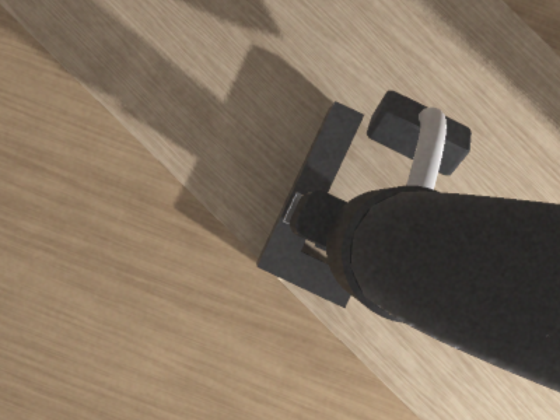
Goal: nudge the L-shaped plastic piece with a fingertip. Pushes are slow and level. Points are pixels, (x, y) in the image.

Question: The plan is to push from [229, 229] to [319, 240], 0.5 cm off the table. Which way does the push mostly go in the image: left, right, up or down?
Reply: right

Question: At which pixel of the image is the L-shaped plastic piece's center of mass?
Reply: [311, 213]

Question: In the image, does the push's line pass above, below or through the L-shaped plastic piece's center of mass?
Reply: Below it

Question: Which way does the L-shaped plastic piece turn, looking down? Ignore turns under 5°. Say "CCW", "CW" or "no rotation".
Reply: CCW
